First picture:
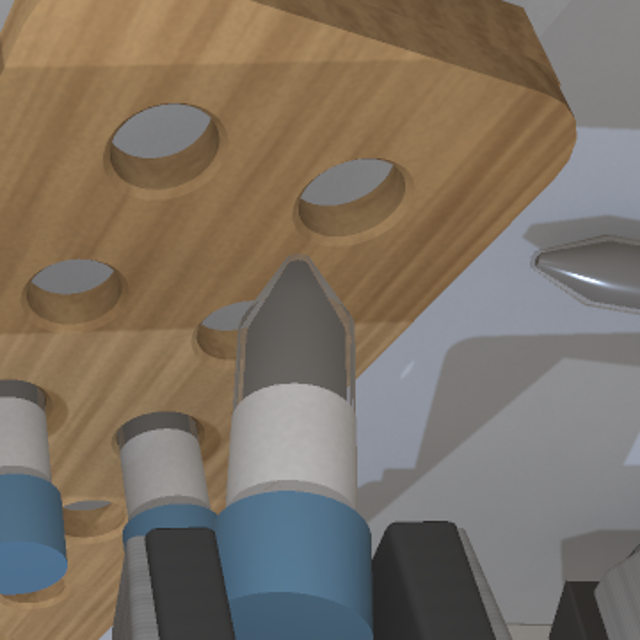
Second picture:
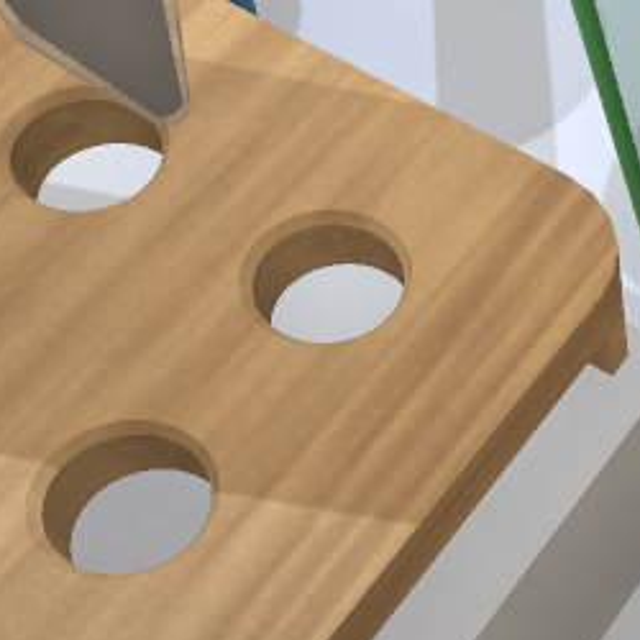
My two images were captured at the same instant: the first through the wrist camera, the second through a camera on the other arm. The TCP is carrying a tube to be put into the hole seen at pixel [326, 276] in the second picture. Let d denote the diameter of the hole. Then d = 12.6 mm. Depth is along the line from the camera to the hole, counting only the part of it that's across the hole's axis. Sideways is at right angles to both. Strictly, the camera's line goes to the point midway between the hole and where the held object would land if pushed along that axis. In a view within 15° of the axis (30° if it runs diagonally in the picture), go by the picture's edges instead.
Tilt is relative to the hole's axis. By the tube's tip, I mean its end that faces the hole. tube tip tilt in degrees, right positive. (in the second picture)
8
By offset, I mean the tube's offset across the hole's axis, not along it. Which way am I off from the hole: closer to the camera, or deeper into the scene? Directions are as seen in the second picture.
Deeper into the scene.
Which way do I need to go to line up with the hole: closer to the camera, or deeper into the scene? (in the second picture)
Closer to the camera.
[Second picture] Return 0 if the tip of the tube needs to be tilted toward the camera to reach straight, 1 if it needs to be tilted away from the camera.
1
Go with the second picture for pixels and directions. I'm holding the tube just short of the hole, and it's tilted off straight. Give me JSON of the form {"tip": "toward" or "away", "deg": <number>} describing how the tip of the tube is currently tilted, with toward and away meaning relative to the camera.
{"tip": "toward", "deg": 10}
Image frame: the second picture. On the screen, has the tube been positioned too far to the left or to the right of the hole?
It has been positioned too far to the left.
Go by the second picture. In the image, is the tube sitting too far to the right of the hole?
No
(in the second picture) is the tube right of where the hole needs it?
no
